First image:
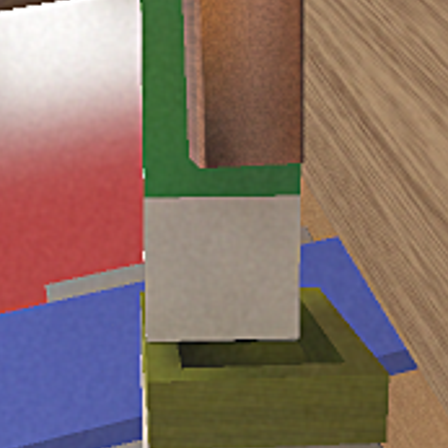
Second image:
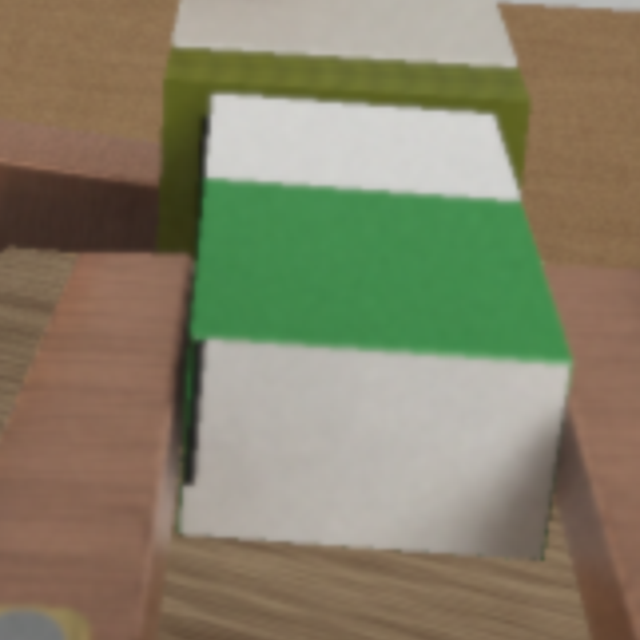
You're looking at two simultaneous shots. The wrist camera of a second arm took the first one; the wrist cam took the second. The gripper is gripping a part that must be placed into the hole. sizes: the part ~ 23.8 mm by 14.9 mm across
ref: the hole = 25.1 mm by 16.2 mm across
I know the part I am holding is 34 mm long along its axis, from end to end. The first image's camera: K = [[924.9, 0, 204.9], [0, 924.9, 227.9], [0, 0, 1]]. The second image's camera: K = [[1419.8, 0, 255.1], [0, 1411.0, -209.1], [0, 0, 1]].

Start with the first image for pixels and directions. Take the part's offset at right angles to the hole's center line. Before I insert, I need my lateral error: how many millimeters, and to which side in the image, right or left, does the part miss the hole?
3.8 mm, left
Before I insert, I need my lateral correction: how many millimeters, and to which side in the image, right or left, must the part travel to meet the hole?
3.8 mm, right
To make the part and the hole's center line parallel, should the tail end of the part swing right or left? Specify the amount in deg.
0°
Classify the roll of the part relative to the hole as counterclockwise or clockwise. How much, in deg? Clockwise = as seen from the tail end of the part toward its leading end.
clockwise, 1°
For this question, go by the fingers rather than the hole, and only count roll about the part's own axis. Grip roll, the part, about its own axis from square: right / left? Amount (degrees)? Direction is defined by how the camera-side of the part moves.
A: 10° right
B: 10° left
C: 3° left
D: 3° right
C
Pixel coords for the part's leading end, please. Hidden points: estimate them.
(213, 310)
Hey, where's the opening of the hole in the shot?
(247, 327)
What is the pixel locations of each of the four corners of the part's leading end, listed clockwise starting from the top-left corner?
(144, 285), (266, 282), (298, 340), (145, 344)
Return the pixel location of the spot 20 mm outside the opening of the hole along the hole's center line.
(248, 146)
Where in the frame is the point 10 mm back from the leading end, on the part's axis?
(213, 220)
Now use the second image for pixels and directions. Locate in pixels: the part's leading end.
(345, 181)
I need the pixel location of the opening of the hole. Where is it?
(338, 208)
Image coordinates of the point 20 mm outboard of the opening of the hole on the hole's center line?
(345, 347)
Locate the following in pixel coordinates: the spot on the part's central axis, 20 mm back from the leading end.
(358, 320)
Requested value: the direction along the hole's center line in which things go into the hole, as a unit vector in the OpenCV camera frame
[0.03, -0.24, 0.97]
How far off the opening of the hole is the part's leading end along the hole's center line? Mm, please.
2.0 mm
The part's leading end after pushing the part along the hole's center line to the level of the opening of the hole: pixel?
(344, 170)
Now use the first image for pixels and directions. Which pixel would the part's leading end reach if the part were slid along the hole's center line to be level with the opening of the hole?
(213, 327)
